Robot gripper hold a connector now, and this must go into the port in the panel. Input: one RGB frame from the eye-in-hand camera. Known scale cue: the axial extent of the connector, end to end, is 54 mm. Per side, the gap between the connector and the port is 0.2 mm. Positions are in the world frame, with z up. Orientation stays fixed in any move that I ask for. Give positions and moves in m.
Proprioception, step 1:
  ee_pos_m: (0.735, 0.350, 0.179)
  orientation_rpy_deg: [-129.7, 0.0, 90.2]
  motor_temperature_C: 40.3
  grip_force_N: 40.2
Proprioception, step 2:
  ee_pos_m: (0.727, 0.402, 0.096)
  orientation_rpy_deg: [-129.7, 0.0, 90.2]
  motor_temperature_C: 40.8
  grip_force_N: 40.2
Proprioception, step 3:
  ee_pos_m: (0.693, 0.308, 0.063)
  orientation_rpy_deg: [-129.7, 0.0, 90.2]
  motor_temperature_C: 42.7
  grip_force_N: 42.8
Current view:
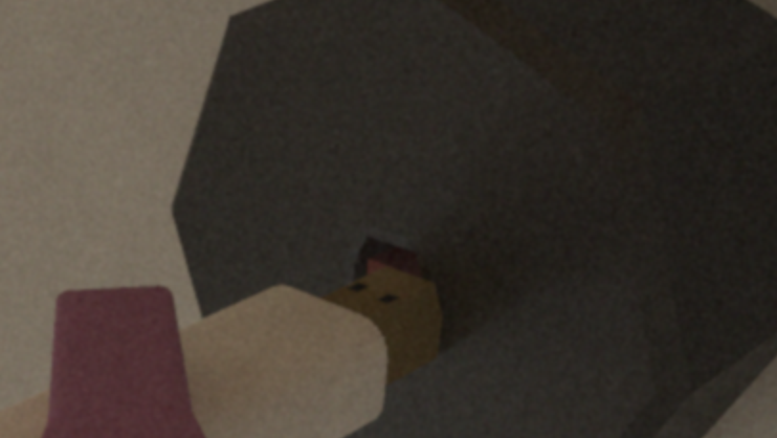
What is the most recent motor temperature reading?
42.7 C
